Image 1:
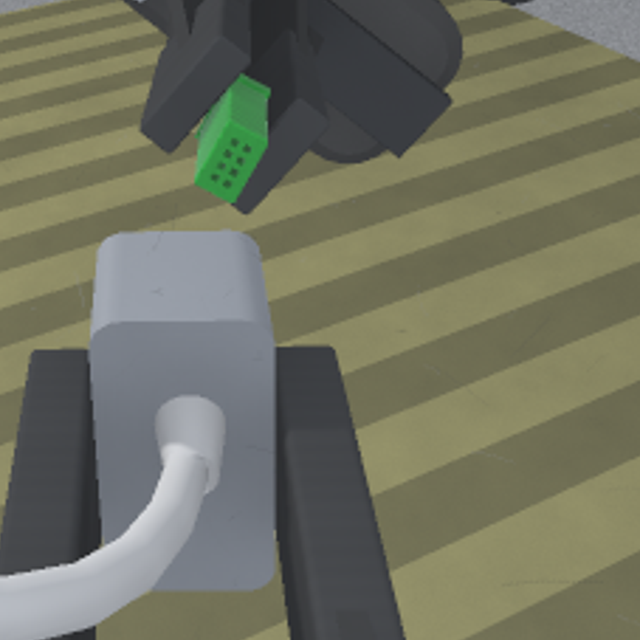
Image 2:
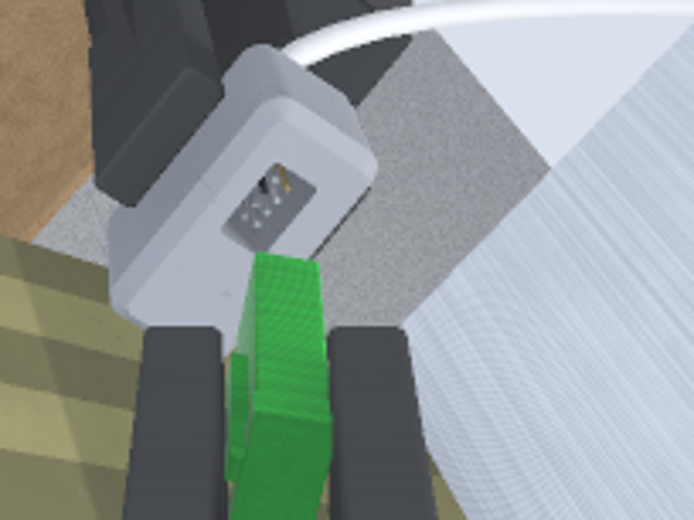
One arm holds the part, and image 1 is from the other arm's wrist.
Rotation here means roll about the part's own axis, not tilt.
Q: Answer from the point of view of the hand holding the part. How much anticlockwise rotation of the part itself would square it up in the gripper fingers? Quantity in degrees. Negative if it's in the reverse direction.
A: 12
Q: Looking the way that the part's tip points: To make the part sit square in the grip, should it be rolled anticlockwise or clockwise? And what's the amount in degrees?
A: anticlockwise, 12°
